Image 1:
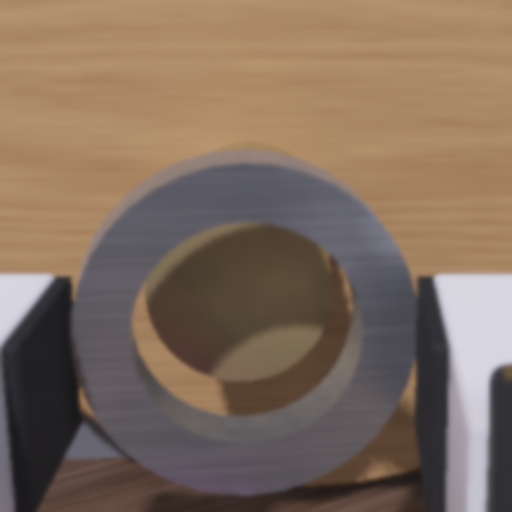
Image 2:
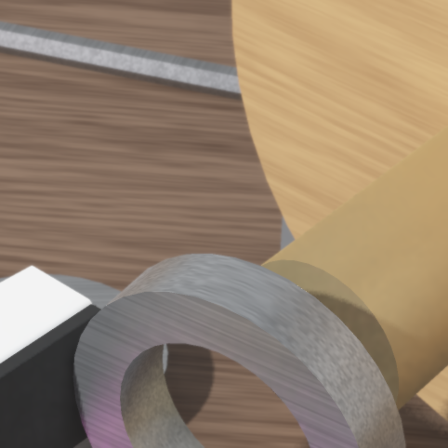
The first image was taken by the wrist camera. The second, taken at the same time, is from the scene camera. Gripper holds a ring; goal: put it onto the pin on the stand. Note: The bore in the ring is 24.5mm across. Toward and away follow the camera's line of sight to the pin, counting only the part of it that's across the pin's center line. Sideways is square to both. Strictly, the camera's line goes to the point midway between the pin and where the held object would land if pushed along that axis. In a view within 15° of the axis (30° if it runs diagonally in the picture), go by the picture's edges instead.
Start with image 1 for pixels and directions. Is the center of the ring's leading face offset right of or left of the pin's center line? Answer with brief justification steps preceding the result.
Leading end at (243, 313), pin at (238, 293)
Gap along the axis ≈ 12.2 mm
Pushed straight on, it lands at (247, 283)
Its miss has a component of 7.3 px right
Scale that way ≈ 8.33 px/mm
Offset = 7.3 / 8.33 = 0.9 mm
Final answer: right

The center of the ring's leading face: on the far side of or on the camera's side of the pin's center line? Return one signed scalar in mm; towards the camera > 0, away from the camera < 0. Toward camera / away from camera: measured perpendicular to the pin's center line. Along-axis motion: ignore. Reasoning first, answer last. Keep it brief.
Image 1: leading end at (243, 313), pin at (238, 293)
Image 2: leading end at (257, 399), pin at (316, 348)
Let g be the gap along the axis, d the offset away from image 1's camera, and s the offset to the right in image 1
s ≈ 0.9 mm
In image 1 it looks 2.1 mm out along the axis: 0.29 g + 0.96 d - 0.01 s = 2.1
In image 2 it looks 8.4 mm out along the axis: 0.78 g + 0.58 d - 0.26 s = 8.4
Solving: g = 12.2 mm, d = -1.5 mm
Final answer: 1.5

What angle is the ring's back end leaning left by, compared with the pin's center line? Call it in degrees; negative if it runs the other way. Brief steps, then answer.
Leading end at (243, 313)
10 mm back along its center line: (249, 342)
If it were straight, that would be at (239, 342)
The difference has a component of 10.2 px right
At about 9.65 px/mm, that's 10.2 / 9.65 = 1.1 mm
Its back end leans asin(1.1 / 10) = 6° that way, so its leading end points left
Final answer: -6

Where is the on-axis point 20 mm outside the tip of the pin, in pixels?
(229, 347)

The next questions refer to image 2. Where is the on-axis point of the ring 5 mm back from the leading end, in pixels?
(231, 426)

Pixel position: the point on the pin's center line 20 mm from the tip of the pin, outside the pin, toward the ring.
(202, 442)

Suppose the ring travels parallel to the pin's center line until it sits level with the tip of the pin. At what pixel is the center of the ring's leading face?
(325, 343)
